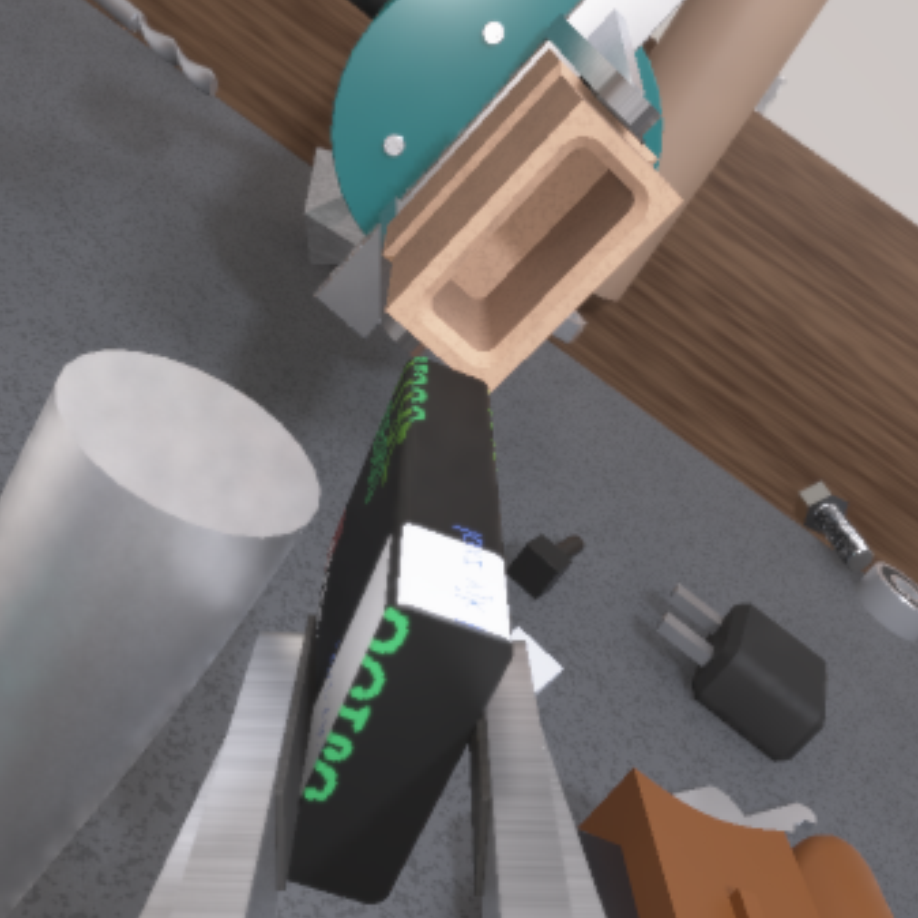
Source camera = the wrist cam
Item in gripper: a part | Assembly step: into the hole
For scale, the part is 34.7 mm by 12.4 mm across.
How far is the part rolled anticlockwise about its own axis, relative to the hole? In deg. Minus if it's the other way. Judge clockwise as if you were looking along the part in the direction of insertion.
20
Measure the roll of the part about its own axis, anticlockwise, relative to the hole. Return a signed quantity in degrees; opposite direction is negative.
20
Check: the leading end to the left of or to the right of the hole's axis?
left
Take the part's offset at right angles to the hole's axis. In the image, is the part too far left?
Yes
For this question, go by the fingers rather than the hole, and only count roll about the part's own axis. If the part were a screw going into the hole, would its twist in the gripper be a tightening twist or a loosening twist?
It would be a tightening twist of 20 degrees.
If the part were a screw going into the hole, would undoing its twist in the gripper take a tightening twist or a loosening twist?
It would take a loosening twist of 20 degrees.
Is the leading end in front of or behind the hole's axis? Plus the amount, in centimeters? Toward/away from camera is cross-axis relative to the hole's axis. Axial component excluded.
behind, 2.2 cm
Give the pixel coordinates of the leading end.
(406, 472)
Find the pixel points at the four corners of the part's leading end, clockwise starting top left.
(410, 351), (493, 383), (402, 582), (325, 555)
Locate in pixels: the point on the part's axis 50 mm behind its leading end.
(391, 682)
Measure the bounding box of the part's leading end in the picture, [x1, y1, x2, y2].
[325, 351, 493, 582]
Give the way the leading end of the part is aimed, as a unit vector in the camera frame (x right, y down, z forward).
[-0.01, -0.42, 0.91]
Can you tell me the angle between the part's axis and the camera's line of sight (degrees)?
26°
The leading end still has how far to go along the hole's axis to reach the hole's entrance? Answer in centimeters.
2.9 cm
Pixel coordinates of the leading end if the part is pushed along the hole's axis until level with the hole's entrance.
(411, 396)
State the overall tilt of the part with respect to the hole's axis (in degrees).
0°
